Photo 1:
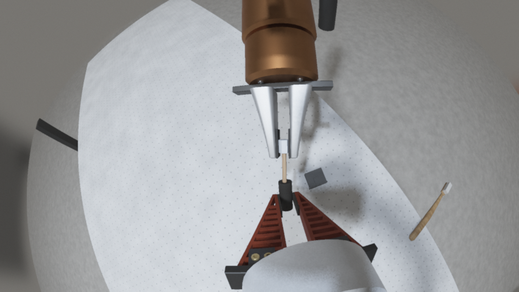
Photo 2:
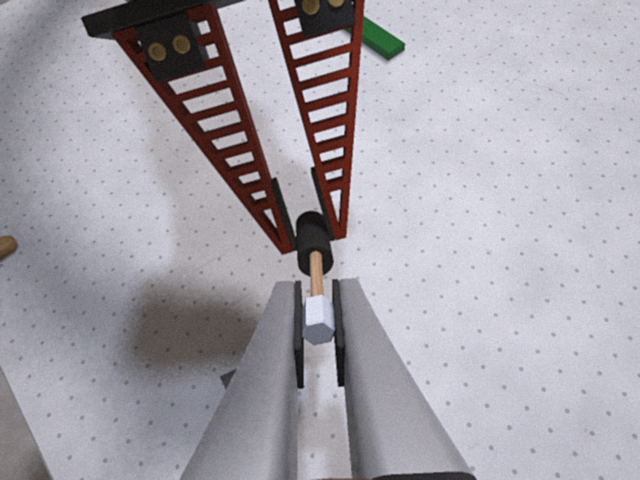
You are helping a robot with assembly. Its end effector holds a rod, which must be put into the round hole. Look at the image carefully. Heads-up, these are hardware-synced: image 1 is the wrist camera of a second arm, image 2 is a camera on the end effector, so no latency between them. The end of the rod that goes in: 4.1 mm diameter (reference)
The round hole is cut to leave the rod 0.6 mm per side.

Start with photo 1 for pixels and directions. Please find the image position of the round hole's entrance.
(285, 181)
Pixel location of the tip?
(284, 182)
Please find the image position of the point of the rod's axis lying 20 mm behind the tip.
(284, 161)
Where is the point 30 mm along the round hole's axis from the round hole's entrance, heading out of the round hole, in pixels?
(282, 150)
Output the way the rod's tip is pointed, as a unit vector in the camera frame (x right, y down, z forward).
[0.05, 0.99, 0.16]
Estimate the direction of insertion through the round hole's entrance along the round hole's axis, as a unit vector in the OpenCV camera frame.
[0.10, 0.98, 0.17]
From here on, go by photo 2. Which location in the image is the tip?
(315, 255)
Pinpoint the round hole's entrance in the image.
(315, 262)
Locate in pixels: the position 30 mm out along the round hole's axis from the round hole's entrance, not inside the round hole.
(322, 315)
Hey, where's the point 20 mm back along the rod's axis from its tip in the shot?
(316, 289)
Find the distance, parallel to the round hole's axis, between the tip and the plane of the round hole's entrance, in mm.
0.2 mm
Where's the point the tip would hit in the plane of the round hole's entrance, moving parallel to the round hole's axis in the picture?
(315, 255)
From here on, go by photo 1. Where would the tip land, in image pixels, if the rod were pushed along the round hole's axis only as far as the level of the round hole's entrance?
(284, 182)
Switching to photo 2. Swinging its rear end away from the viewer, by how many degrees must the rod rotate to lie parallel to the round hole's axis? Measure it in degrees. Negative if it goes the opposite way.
-1
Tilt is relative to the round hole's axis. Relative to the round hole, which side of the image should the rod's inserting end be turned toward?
Left
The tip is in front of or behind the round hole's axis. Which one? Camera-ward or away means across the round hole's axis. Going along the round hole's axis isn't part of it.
in front
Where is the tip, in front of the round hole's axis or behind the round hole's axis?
in front
